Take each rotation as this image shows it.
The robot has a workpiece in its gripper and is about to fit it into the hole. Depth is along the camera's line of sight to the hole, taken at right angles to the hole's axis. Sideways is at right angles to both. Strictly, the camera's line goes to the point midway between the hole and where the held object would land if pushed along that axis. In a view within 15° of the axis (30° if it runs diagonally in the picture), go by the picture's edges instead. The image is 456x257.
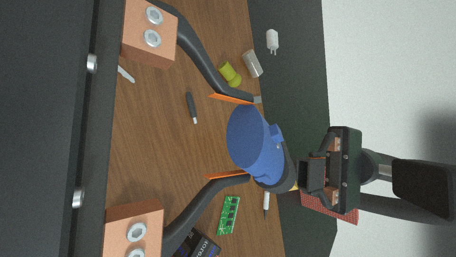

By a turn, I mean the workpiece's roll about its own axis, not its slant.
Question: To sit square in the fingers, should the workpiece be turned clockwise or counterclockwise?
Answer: clockwise
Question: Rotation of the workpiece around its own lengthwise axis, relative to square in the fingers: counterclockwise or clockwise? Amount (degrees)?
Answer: counterclockwise, 25.6°
